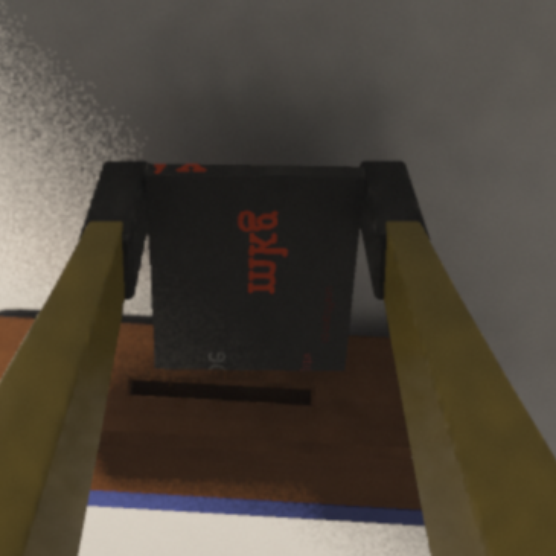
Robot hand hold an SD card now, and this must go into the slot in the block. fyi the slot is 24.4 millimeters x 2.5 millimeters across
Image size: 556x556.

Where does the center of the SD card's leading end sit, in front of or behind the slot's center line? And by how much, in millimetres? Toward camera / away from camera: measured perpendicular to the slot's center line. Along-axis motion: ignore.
2.4 mm in front
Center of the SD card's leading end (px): [249, 364]
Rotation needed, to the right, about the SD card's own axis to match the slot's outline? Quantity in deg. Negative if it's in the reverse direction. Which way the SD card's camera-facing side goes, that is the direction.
-4
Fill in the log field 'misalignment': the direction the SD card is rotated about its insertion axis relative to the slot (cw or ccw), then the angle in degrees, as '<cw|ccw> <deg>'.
ccw 4
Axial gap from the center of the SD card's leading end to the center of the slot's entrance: 9.6 mm
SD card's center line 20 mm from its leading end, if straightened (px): [249, 268]
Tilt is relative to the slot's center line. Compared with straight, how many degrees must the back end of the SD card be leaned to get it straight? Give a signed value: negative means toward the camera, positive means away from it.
-8°
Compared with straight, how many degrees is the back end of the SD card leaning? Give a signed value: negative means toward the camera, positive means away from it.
+8°
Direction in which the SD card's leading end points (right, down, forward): [-0.02, 0.75, 0.66]
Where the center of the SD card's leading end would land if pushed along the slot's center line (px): [250, 404]
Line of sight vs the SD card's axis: 42°
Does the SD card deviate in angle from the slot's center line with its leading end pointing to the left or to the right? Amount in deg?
1° left
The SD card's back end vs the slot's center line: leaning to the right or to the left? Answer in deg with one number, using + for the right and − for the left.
1
